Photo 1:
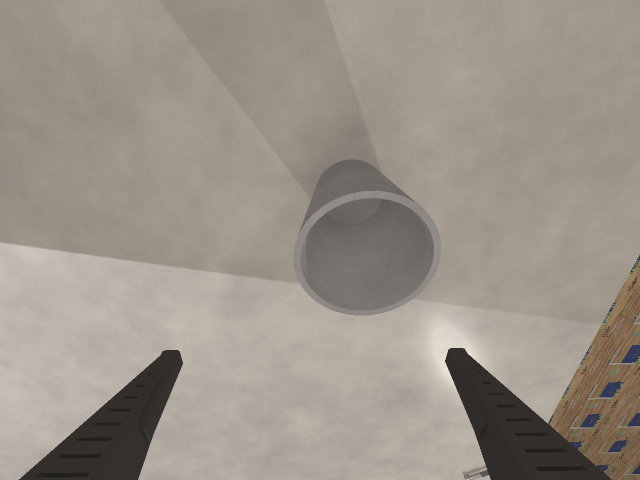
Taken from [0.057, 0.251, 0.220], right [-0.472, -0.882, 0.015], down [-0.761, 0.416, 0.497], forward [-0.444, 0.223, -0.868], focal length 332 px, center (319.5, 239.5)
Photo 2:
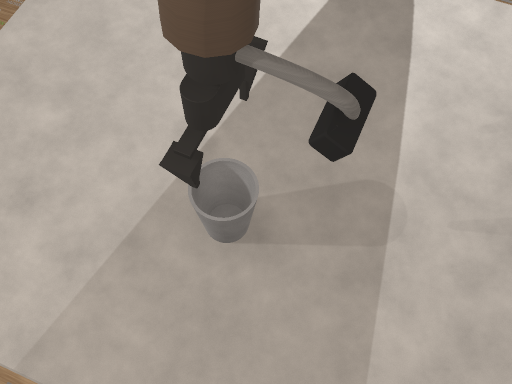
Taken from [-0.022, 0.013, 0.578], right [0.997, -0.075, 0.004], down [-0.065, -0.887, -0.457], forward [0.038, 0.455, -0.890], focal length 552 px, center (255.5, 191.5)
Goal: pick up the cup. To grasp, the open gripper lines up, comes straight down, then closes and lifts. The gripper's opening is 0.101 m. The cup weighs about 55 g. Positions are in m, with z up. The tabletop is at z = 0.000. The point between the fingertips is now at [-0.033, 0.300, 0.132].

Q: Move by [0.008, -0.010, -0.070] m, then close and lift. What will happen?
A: A finger hits the cup on the way in.

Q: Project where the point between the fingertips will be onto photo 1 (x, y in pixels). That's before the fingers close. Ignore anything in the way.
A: [323, 238]

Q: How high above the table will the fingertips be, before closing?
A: 0.062 m

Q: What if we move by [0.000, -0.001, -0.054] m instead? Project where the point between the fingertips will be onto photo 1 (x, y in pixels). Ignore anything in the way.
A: [317, 272]

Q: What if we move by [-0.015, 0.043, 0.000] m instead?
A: [245, 410]
